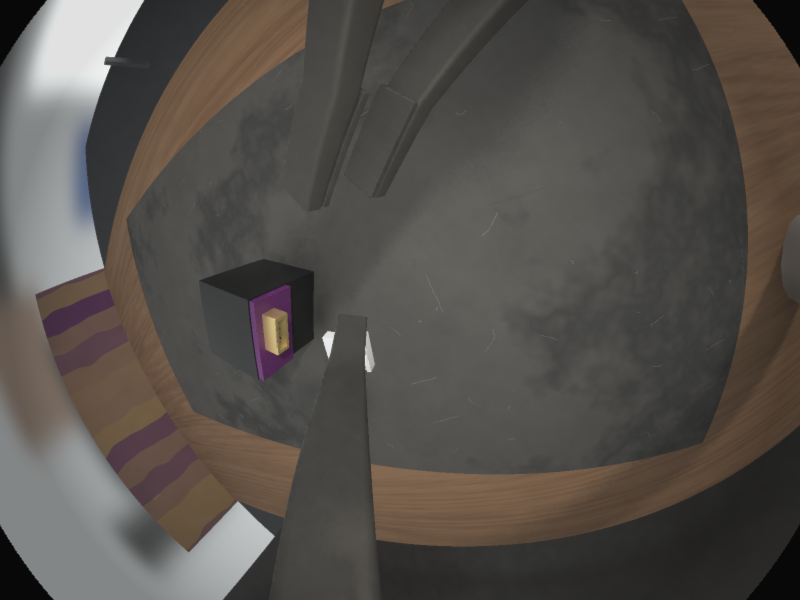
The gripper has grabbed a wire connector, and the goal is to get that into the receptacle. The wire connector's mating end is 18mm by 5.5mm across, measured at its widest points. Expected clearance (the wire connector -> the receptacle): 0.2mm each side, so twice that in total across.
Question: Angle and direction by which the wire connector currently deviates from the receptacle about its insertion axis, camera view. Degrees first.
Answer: 6° counterclockwise
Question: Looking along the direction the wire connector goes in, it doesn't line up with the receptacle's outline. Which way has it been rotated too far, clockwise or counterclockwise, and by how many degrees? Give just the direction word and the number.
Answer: counterclockwise 6
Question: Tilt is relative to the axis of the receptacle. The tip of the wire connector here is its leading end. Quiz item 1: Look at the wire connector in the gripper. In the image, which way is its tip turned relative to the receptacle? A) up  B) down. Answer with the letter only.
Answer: B
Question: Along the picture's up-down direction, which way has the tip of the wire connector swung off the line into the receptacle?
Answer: Downward
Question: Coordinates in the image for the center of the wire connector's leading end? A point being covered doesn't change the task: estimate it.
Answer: (328, 349)
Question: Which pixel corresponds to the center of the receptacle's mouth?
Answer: (282, 334)
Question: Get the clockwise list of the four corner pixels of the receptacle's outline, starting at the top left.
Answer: (278, 321), (285, 317), (286, 346), (280, 350)
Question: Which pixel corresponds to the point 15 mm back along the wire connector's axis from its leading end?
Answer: (356, 351)
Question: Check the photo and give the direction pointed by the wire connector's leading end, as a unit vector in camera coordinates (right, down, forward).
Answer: [-0.97, 0.01, 0.25]
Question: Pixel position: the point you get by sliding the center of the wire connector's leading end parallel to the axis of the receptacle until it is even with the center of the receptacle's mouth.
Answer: (282, 331)
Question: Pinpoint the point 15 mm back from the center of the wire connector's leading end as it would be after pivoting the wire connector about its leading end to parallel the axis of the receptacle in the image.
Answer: (354, 359)
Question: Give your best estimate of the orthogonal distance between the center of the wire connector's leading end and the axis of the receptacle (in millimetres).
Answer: 1.8
